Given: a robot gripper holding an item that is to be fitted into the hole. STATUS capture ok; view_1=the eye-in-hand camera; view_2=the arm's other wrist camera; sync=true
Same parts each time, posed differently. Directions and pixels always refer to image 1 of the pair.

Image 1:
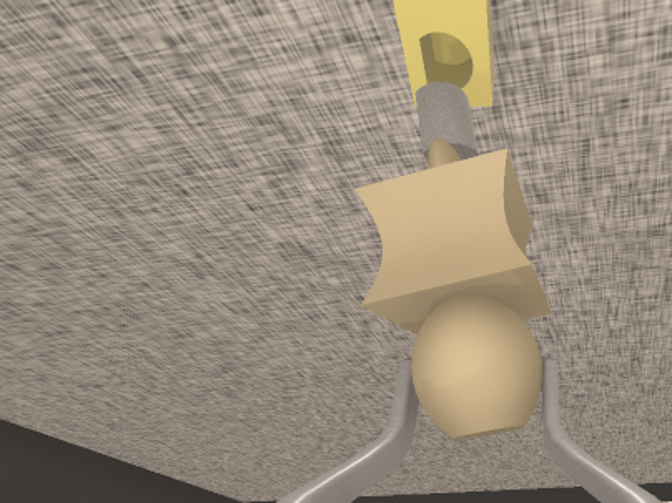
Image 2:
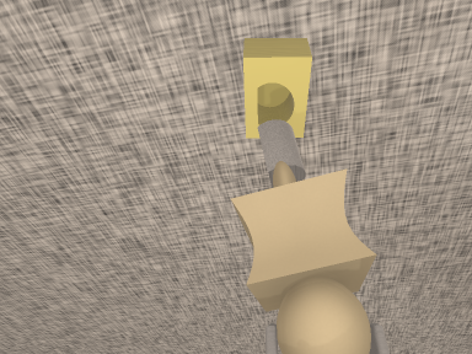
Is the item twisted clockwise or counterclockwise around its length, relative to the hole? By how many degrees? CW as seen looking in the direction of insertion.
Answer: Counterclockwise, 11 degrees
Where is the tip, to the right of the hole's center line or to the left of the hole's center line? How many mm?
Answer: Right, 1.9 mm
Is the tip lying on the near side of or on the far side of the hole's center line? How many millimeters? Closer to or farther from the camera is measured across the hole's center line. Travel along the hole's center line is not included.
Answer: Far side, 5.6 mm
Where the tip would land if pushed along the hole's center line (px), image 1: (444, 80)

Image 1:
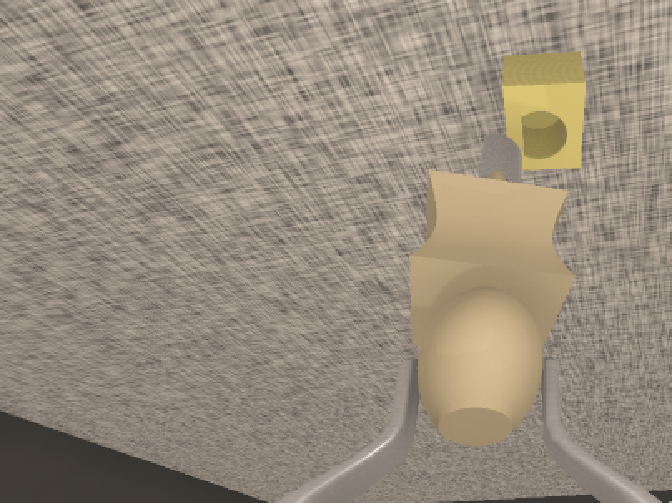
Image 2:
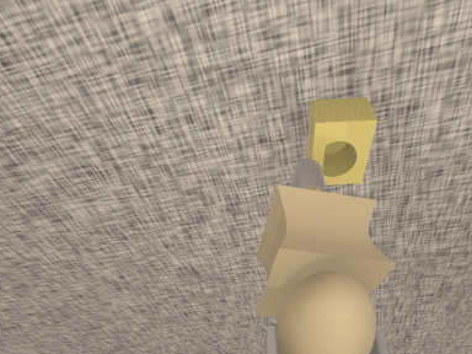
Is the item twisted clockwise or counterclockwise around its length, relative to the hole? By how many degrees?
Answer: Clockwise, 13 degrees
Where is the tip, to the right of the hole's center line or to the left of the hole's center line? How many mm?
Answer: Left, 16.6 mm
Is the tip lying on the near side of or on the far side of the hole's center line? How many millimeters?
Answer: Far side, 5.3 mm
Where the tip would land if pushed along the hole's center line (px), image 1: (496, 147)

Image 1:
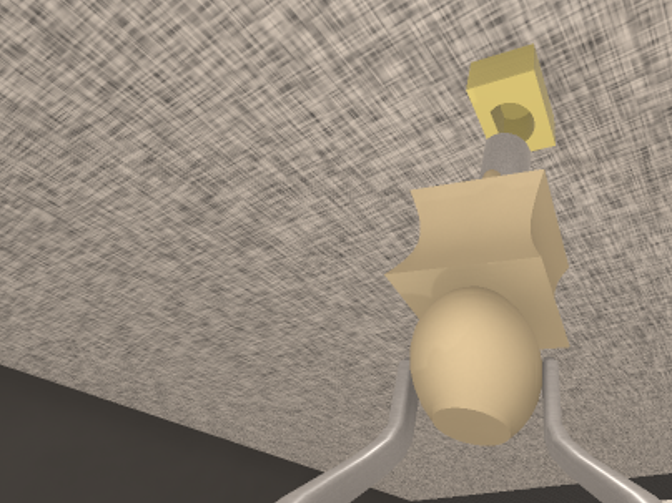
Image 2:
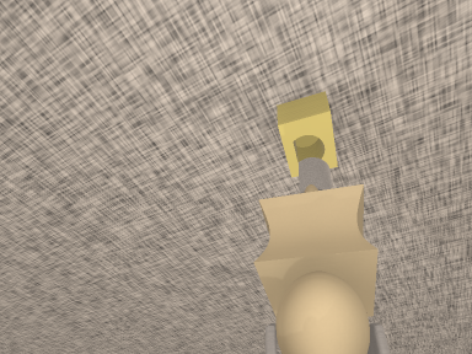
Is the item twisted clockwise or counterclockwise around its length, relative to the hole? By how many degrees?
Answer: Clockwise, 3 degrees
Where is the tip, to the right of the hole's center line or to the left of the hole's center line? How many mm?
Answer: Left, 1.2 mm
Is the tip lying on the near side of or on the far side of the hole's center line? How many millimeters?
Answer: Near side, 6.5 mm
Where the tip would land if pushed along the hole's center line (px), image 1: (508, 111)

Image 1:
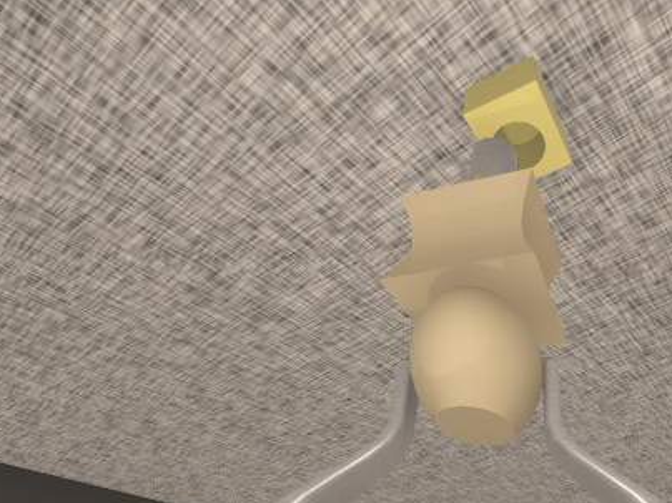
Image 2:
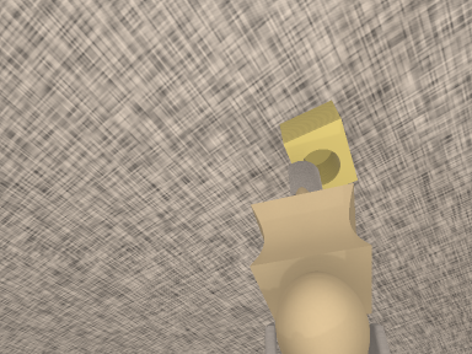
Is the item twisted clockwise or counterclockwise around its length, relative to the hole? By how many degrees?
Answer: Clockwise, 9 degrees
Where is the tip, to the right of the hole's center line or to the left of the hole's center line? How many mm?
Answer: Left, 9.8 mm
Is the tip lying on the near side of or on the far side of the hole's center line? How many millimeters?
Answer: Far side, 3.8 mm
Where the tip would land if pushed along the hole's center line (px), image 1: (493, 156)

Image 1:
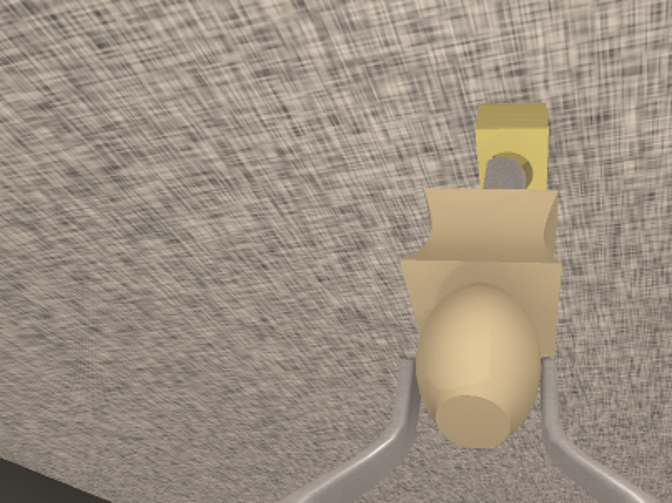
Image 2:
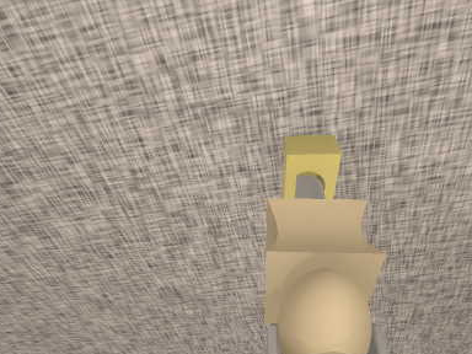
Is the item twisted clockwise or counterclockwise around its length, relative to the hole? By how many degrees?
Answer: 0 degrees
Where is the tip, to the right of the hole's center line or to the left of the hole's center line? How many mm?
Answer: Left, 2.4 mm
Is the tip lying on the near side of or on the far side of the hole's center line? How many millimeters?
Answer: Near side, 4.1 mm
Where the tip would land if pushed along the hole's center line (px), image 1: (502, 165)

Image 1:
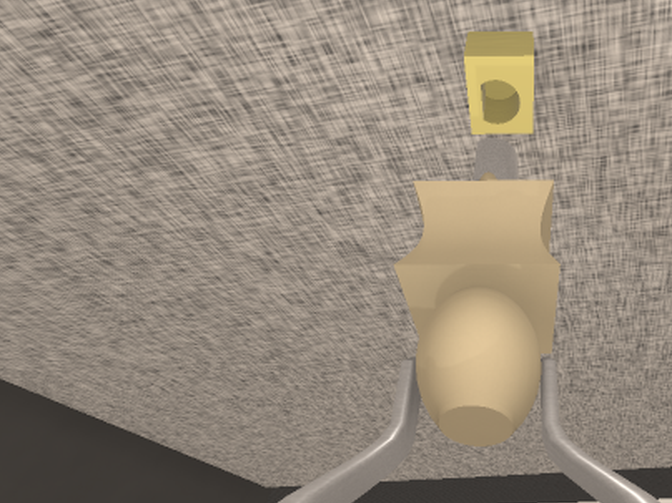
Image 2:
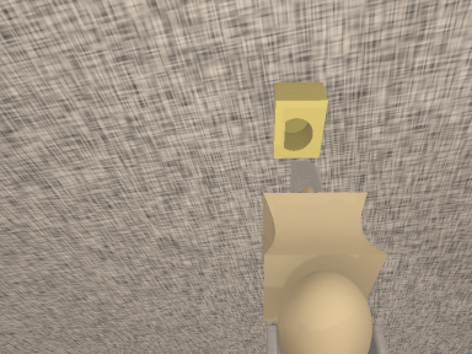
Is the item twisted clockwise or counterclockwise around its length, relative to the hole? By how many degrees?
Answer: 0 degrees
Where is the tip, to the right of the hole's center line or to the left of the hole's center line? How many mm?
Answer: 0.0 mm
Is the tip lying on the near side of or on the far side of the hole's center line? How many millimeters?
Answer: 0.0 mm
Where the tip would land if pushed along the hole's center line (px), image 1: (496, 102)
